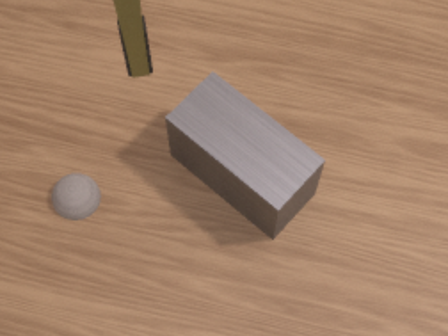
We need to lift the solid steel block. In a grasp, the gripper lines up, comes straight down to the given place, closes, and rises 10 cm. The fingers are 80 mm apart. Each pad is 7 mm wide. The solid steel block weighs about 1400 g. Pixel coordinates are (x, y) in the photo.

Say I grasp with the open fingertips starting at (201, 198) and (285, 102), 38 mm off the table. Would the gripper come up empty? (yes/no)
no
